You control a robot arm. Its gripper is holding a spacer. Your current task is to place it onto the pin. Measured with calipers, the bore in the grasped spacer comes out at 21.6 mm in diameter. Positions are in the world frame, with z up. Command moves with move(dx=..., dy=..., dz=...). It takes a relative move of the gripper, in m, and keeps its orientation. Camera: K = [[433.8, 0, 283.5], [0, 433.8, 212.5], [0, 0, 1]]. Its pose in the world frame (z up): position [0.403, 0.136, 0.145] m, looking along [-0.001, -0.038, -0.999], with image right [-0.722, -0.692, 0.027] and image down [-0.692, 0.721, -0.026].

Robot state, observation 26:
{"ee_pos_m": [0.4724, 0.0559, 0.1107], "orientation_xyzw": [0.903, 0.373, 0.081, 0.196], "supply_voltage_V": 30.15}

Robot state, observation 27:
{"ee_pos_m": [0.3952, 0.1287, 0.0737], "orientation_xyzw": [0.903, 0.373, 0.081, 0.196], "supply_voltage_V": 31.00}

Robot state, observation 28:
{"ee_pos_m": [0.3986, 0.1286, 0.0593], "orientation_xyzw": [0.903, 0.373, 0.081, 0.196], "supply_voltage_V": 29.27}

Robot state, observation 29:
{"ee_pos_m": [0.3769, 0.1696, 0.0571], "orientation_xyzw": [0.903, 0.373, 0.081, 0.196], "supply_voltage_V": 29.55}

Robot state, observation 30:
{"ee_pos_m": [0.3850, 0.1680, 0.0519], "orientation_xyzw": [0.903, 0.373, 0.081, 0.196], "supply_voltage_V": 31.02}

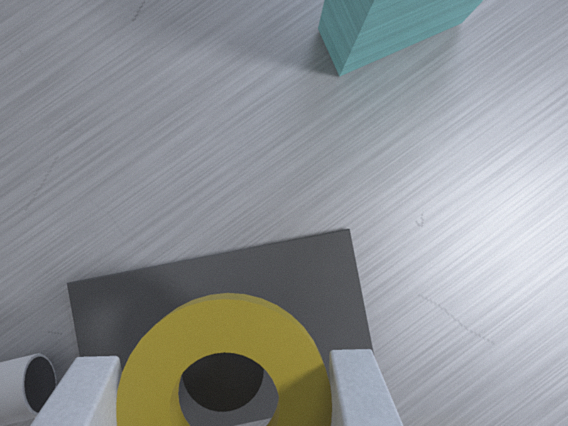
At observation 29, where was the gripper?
[0.3769, 0.1696, 0.0571]
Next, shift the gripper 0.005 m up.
move(dx=0.0000, dy=0.0000, dz=0.0050)
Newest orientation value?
[0.903, 0.373, 0.081, 0.196]
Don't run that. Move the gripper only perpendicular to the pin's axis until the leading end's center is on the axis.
move(dx=0.0024, dy=0.0012, dz=0.0000)
